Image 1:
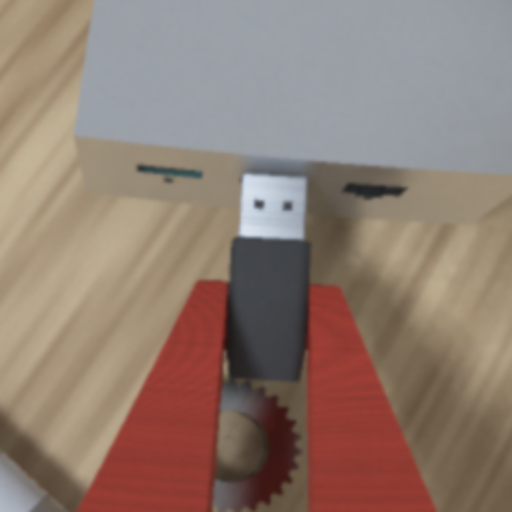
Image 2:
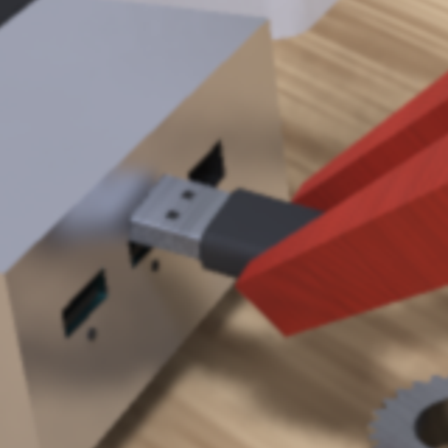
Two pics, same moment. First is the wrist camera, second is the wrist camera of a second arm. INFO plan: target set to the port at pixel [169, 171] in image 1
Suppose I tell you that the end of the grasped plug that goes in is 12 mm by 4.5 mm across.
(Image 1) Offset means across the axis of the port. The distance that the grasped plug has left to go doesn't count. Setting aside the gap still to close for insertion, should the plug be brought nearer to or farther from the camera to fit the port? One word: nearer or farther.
farther
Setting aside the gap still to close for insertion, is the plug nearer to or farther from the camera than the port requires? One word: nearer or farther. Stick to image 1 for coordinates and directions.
nearer
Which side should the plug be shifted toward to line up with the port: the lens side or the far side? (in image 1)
the far side
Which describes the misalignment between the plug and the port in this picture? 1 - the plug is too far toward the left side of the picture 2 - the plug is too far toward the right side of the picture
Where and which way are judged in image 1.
2
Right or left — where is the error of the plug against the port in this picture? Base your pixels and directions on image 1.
Right
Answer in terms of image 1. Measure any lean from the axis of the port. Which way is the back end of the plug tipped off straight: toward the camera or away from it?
The back end is tipped away from the camera.
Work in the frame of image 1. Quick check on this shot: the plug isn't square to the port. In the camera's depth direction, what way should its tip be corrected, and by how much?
Away from the camera, 10°
